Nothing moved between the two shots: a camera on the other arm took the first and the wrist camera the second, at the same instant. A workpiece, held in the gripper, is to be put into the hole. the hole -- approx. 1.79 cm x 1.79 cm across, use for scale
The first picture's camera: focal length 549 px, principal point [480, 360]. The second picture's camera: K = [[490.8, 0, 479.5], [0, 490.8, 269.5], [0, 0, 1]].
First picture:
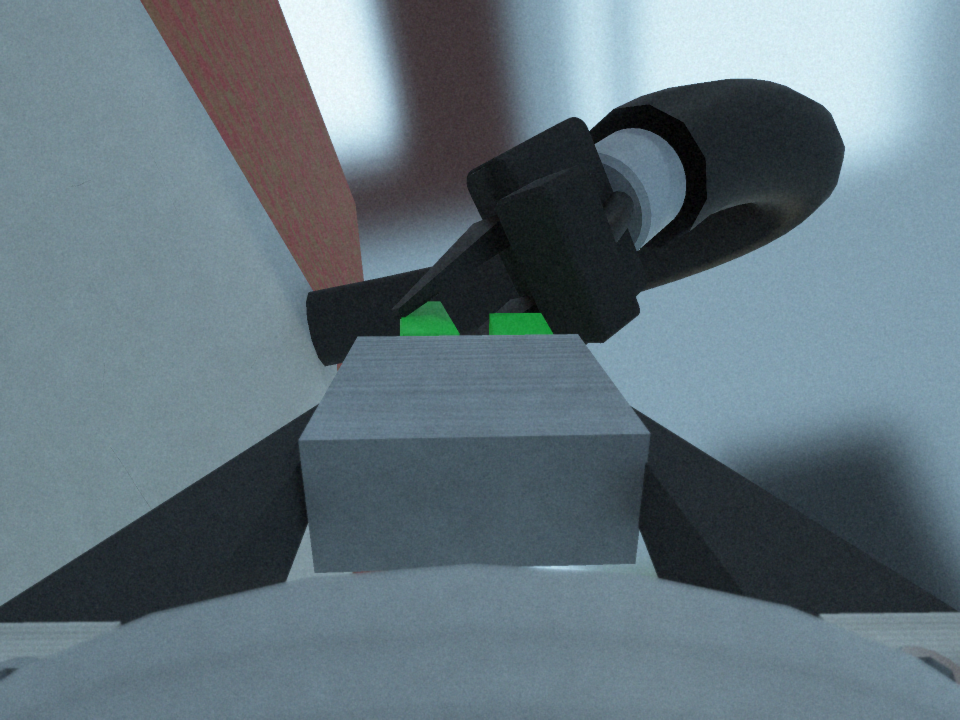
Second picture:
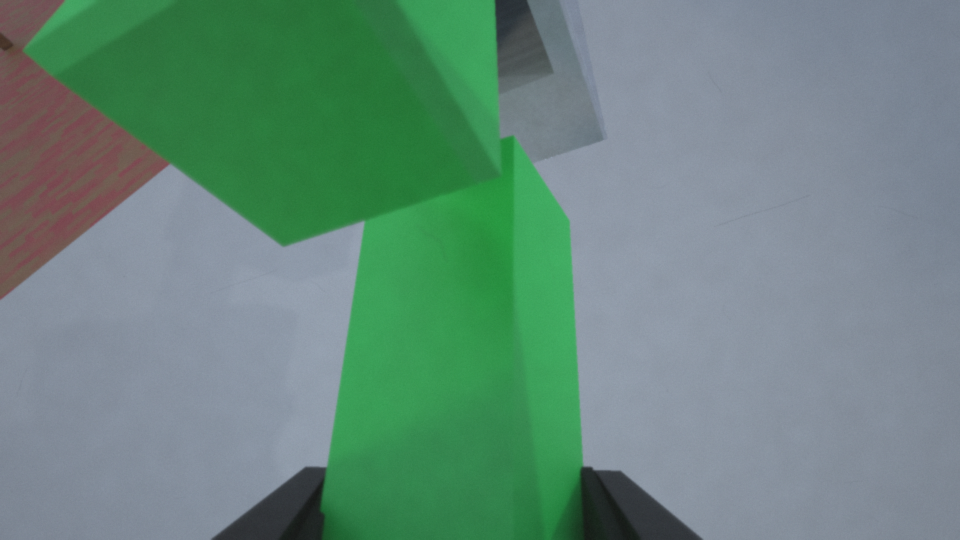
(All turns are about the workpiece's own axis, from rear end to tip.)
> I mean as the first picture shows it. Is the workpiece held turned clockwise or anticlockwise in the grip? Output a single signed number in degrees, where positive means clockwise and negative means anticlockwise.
28.9

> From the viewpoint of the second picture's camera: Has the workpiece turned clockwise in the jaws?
no

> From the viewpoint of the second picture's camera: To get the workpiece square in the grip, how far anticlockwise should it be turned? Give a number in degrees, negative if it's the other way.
-28.9

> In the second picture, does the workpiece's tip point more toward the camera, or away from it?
away

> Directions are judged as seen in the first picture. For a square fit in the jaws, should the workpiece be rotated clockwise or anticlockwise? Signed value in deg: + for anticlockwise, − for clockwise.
28.9
